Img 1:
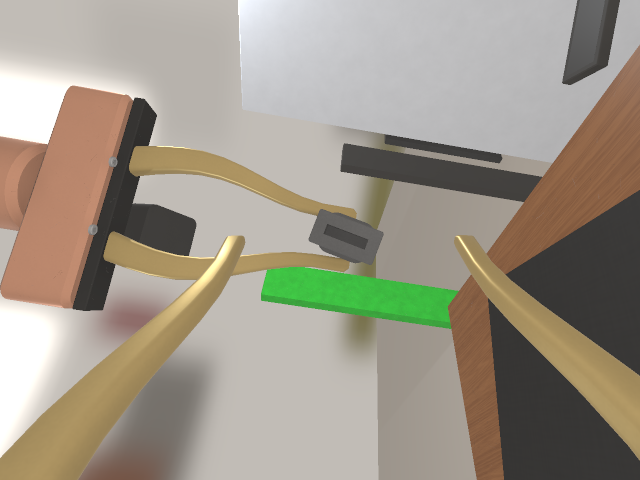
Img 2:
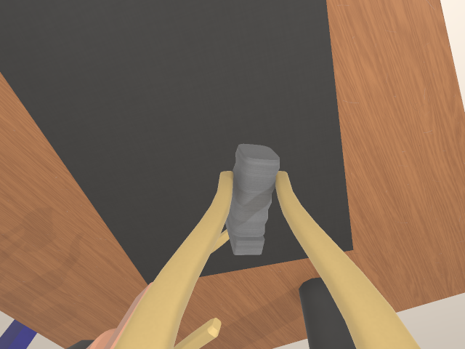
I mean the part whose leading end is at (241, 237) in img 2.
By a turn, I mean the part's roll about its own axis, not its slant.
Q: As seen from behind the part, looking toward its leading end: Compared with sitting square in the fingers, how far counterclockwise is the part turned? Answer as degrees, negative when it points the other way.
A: 12.8
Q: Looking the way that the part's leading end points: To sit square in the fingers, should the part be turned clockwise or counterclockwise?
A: clockwise
